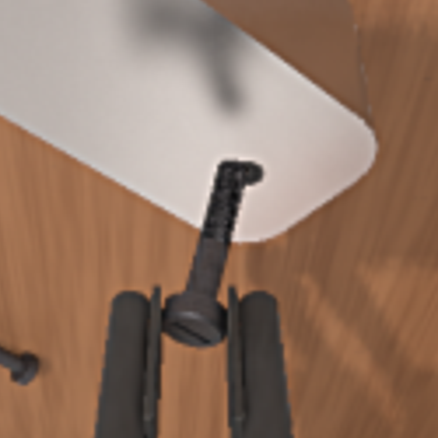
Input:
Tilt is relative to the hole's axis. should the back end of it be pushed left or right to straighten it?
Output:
right
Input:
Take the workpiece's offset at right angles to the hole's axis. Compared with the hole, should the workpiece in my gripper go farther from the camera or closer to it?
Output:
It should go farther from the camera.
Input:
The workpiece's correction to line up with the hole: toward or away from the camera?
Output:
Away
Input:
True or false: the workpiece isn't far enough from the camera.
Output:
True
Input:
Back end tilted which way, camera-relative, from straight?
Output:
Away from the camera.
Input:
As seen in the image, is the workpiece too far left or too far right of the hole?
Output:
Too far left
